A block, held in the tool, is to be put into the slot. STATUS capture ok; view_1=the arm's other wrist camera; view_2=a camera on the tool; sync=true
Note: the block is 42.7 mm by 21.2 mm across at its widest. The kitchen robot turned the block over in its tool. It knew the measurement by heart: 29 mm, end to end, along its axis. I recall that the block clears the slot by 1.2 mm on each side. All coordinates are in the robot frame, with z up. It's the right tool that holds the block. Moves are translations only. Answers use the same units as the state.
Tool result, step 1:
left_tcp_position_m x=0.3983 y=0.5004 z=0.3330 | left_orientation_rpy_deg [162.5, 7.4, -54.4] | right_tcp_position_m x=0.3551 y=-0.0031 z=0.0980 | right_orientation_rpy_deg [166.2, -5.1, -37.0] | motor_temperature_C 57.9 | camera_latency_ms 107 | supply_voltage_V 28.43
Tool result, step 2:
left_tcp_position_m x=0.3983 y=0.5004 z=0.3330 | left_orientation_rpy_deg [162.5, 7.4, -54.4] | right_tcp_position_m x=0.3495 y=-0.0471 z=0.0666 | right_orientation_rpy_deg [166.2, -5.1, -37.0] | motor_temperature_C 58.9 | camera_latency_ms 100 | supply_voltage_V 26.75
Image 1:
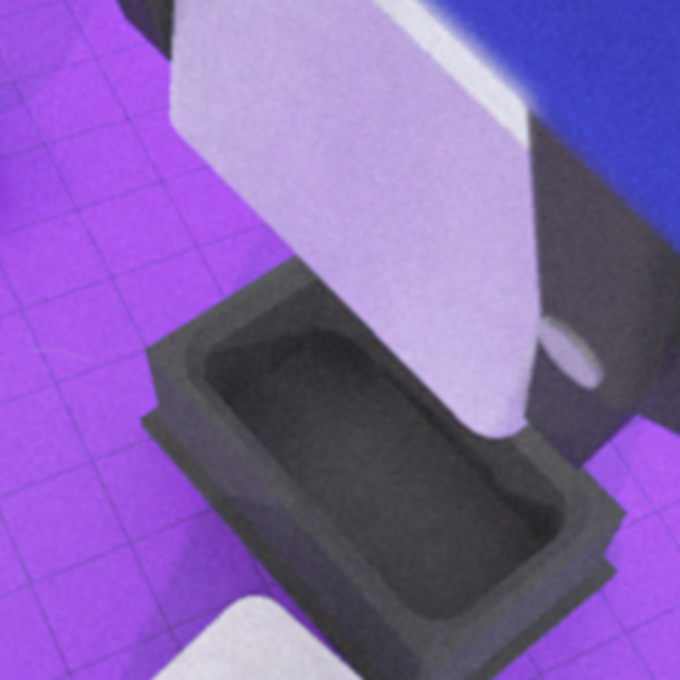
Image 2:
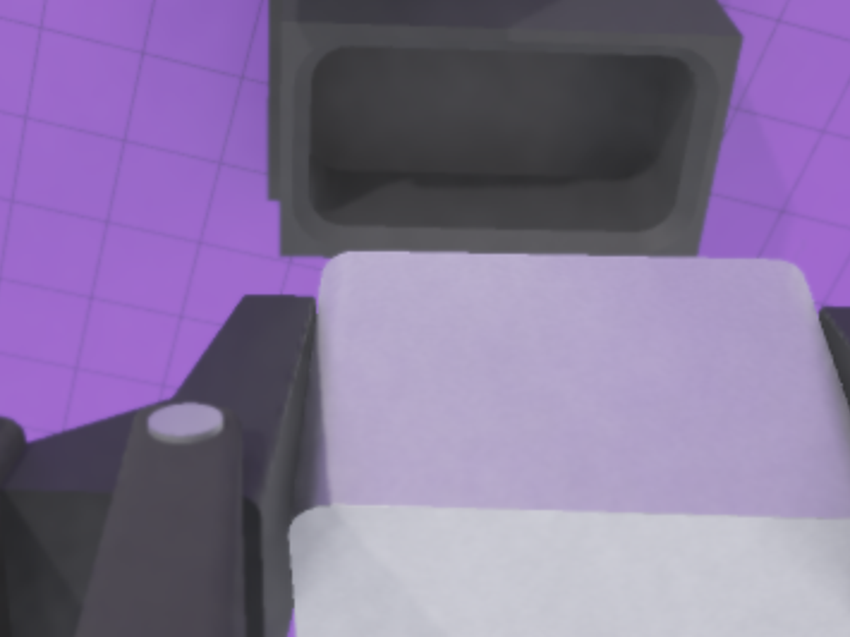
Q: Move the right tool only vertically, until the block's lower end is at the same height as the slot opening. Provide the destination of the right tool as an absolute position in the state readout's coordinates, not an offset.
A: x=0.3495 y=-0.0471 z=0.0276
